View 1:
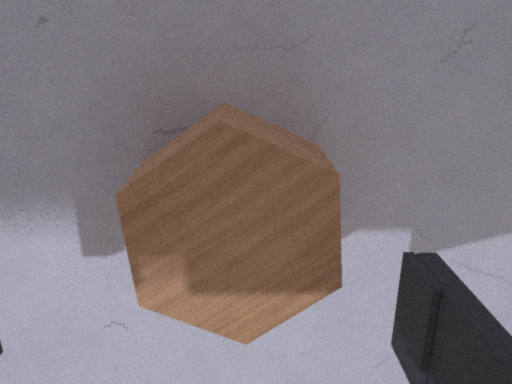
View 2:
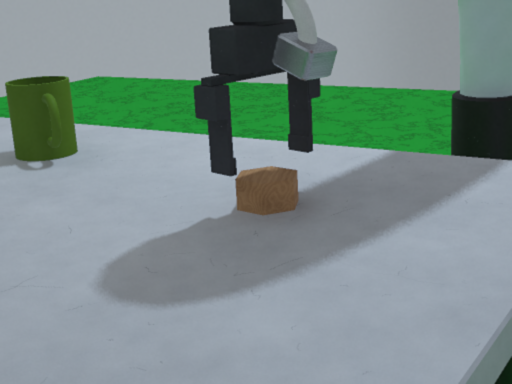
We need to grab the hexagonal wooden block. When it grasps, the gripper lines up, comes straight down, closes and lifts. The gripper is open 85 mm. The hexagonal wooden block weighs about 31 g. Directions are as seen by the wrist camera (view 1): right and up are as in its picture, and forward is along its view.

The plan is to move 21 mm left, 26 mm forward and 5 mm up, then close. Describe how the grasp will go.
A finger hits the hexagonal wooden block on the way in.

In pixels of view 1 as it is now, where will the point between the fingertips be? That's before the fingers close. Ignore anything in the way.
(132, 259)
